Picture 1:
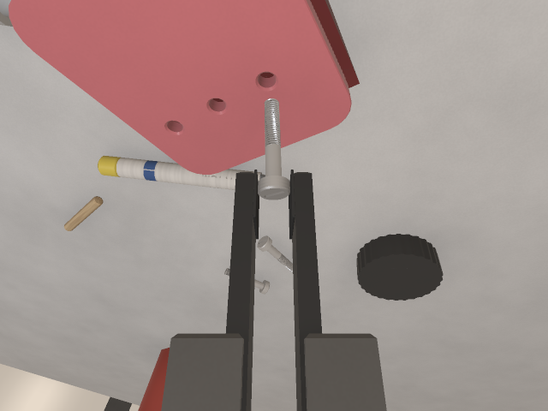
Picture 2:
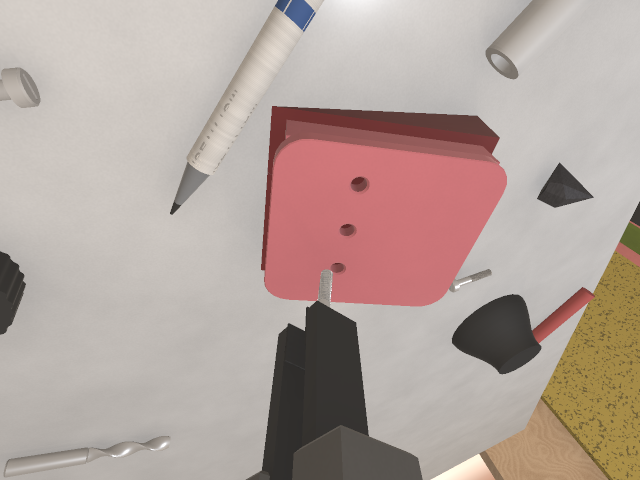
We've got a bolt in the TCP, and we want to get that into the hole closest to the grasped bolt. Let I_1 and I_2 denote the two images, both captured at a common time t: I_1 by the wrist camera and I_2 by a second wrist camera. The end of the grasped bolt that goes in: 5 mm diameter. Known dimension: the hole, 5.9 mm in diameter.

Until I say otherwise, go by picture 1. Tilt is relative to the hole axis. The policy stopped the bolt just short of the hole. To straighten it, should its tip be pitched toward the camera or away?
Its tip should be pitched away from the camera.

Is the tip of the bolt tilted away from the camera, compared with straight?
No

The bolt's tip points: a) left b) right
a

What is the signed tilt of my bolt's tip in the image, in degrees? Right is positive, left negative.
-2°

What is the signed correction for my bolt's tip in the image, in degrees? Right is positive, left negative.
2°

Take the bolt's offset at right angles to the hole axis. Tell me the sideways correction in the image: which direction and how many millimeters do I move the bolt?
Left, 1.7 mm

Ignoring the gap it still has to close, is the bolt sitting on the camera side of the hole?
No
